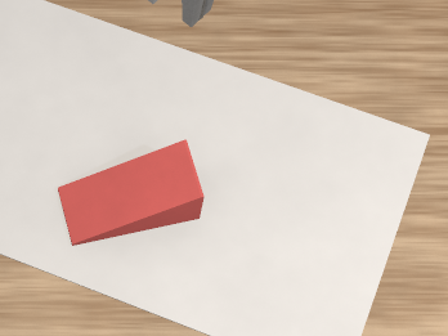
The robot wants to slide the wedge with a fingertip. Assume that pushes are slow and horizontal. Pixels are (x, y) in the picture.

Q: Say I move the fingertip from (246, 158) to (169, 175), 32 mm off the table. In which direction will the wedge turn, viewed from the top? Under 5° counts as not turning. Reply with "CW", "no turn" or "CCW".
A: no turn
